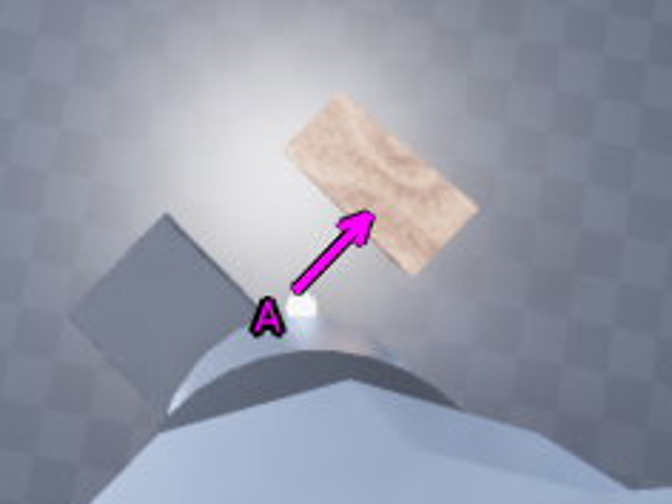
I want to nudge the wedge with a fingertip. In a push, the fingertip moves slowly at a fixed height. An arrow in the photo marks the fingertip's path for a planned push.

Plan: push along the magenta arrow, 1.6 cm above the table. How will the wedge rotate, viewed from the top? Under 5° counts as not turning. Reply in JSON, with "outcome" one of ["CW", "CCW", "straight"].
{"outcome": "straight"}
